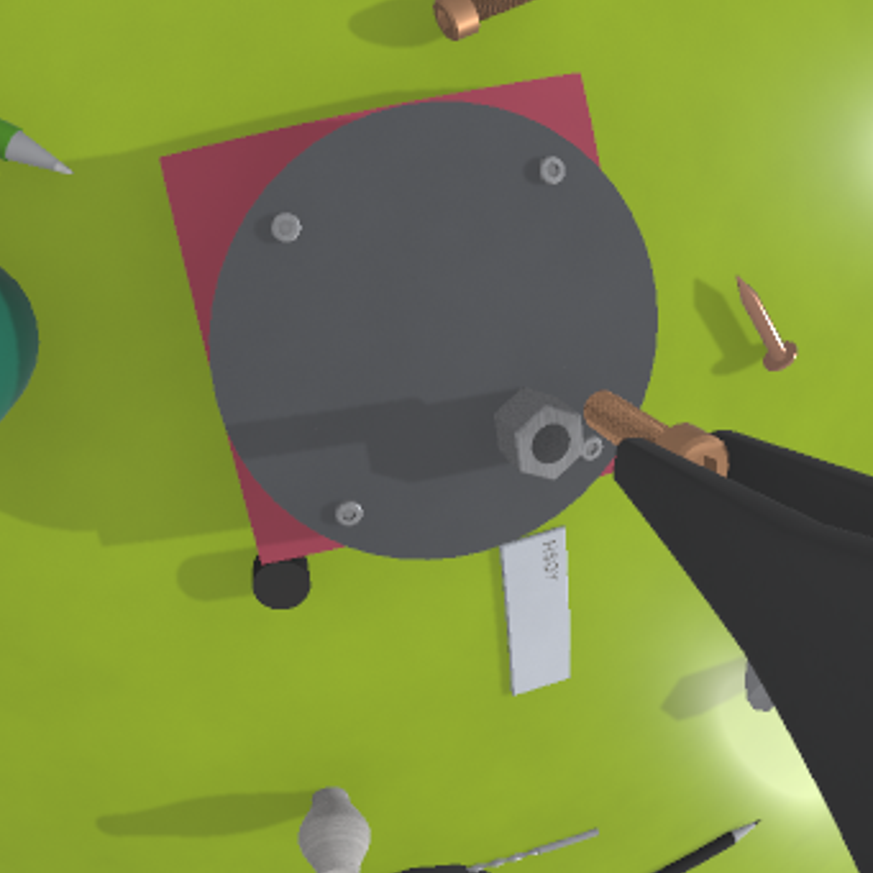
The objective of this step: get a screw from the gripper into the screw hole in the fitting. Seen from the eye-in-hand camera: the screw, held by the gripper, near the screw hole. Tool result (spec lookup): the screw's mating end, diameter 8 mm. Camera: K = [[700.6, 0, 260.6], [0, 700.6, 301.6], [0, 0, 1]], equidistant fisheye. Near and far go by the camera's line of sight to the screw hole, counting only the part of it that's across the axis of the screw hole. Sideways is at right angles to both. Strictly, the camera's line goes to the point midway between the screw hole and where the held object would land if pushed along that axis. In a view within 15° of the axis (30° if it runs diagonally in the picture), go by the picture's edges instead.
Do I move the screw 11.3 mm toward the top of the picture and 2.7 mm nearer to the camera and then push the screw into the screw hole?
No. That move goes the wrong way. Move the screw 11.3 mm toward the bottom of the picture and 2.7 mm nearer to the camera. Then guide it straight in.
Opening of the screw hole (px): x=551, y=444
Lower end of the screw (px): x=600, y=409
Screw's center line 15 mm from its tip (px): x=636, y=432
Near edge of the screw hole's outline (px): x=536, y=433
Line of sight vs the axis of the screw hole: 31°
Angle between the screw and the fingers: 0°
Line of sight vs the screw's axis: 33°
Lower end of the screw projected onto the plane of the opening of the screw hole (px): x=593, y=404
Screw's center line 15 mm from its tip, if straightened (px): x=636, y=432
